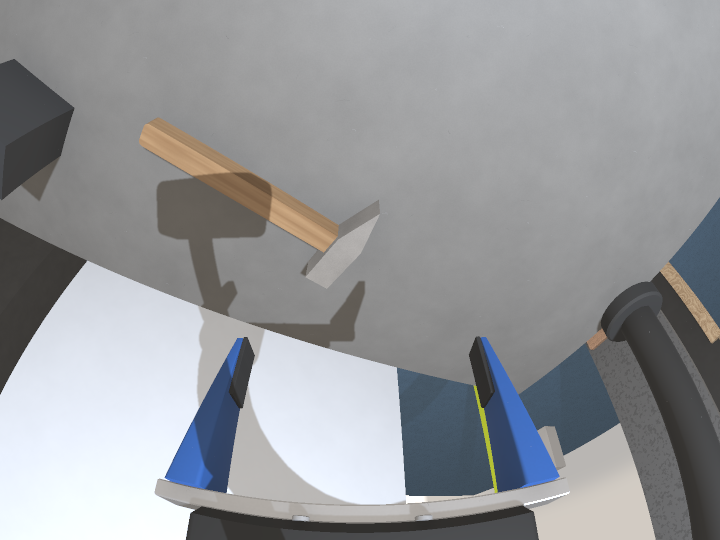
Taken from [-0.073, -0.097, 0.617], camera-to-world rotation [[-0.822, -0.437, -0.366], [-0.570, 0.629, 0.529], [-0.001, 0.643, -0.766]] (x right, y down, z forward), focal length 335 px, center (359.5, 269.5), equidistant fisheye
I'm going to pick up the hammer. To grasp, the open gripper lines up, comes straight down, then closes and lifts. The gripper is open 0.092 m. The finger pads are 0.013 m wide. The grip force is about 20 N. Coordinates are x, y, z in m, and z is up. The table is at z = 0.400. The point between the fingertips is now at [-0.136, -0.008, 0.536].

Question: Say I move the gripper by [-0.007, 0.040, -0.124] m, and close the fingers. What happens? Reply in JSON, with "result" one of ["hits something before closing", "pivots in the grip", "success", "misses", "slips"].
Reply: {"result": "success"}

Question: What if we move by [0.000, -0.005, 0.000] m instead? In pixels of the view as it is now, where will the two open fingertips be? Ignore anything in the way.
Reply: [255, 340] and [480, 338]

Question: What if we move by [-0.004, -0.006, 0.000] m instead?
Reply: [266, 343] and [488, 341]

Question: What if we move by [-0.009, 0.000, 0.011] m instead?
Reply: [267, 376] and [491, 373]

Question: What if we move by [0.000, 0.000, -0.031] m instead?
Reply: [265, 295] and [457, 294]

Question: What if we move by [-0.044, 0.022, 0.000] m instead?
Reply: [317, 397] and [493, 391]

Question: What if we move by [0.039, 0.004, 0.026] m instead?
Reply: [141, 364] and [400, 378]

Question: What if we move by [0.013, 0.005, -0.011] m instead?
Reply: [226, 320] and [437, 321]

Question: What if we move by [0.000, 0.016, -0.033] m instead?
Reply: [254, 309] and [434, 309]
